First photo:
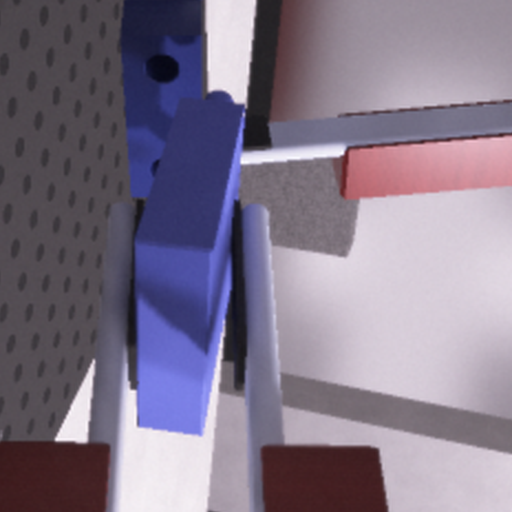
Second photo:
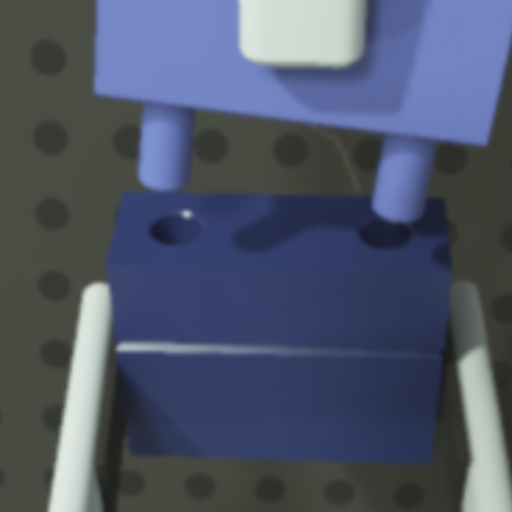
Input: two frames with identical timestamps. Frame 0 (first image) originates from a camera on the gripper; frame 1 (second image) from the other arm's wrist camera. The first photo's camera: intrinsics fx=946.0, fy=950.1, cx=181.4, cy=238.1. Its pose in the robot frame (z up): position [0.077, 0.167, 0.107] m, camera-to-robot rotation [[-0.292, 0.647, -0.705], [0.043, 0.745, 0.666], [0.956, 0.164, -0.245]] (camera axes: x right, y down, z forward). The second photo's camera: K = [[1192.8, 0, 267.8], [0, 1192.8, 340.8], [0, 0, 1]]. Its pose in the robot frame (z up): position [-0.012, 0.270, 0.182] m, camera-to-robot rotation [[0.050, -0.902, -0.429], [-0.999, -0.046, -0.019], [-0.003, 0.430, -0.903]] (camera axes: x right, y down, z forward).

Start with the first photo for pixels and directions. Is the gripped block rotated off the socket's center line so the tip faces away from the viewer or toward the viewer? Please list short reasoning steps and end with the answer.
If it were straight, the gripped block would be seen about 40° from end-on
It's seen about 34° from end-on
Its rear end leans 40 - 34 = 6° toward the viewer, so its tip points away from the viewer
So: Away
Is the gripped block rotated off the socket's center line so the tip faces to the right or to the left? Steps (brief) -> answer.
Tip at [216, 159]
30 mm back along its center line: [189, 270]
If it were straight, that would be at [218, 287]
The difference has a component of 29.5 px to the left
At about 6.62 px/mm, that's 29.5 / 6.62 = 4.5 mm
Its rear end leans asin(4.5 / 30) = 9° that way, so its tip points to the right
So: Right
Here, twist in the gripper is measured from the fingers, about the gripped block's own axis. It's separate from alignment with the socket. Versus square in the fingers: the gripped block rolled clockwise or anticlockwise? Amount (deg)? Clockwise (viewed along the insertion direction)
Clockwise, 1°
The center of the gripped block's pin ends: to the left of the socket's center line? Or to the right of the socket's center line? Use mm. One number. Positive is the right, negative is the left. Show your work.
Tip at [216, 159], socket at [163, 122]
Gap along the axis ≈ 10.8 mm
Pushed straight in, it lands at [215, 120]
Its miss has a component of 51.8 px to the right
Scale that way ≈ 5.47 px/mm
Offset = 51.8 / 5.47 = 9.5 mm
So: 9.5
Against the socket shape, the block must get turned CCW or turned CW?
CCW
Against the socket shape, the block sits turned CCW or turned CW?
CW
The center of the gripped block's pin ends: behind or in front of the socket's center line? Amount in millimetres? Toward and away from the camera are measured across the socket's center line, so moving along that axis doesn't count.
In front, 0.5 mm
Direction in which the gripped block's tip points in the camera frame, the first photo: [0.16, -0.62, 0.77]
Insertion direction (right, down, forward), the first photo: [0.01, -0.71, 0.71]
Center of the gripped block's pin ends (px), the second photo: [280, 198]
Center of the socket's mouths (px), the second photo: [280, 230]
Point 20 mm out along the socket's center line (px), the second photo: [280, 67]
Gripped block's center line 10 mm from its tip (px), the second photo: [292, 103]
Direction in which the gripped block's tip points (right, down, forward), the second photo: [-0.11, 0.83, 0.55]
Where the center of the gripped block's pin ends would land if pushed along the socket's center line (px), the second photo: [280, 283]
